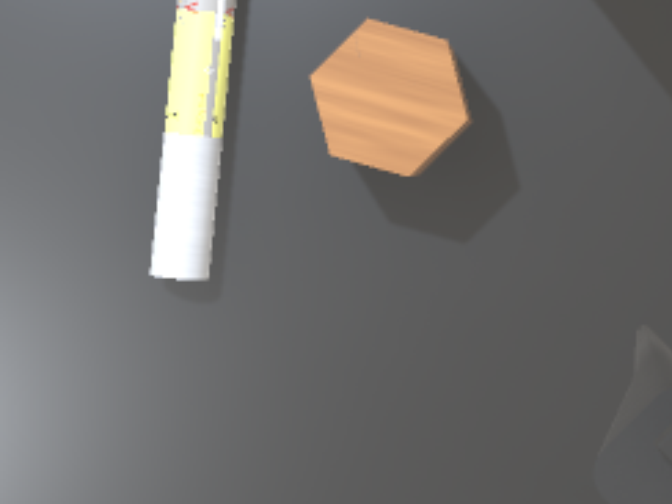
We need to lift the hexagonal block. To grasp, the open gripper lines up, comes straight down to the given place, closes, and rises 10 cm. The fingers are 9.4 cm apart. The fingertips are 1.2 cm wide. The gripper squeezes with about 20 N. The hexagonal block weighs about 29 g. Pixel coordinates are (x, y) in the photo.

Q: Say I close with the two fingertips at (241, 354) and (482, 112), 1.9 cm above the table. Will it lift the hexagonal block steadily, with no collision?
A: No.
